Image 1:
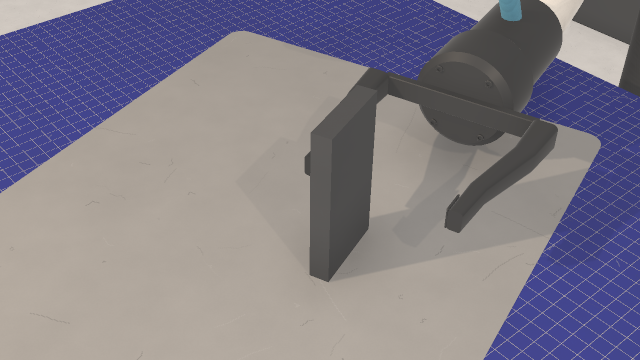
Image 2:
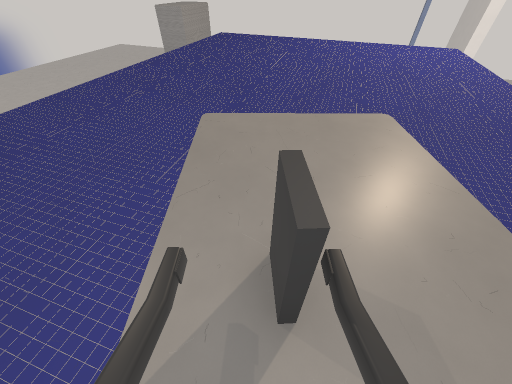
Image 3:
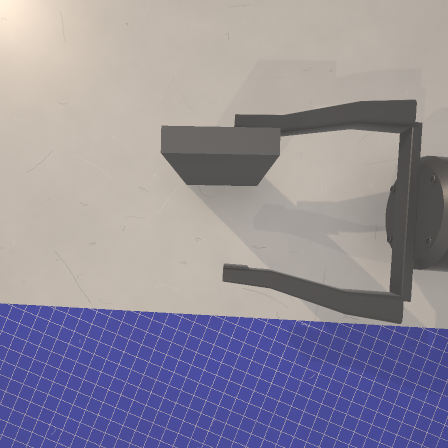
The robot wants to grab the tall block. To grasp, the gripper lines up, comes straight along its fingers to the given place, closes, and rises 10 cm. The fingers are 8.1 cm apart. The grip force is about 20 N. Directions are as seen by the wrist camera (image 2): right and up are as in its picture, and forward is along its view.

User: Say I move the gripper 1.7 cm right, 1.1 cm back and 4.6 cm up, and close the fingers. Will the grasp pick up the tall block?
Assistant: Yes.

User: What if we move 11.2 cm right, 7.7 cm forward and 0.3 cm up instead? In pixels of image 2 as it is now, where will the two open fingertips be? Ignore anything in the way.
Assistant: [331, 228] and [419, 229]

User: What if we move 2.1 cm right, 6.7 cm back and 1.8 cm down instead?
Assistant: [185, 372] and [454, 375]

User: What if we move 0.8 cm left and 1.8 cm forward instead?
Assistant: [181, 246] and [302, 247]

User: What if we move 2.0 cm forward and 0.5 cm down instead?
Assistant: [194, 252] and [314, 254]
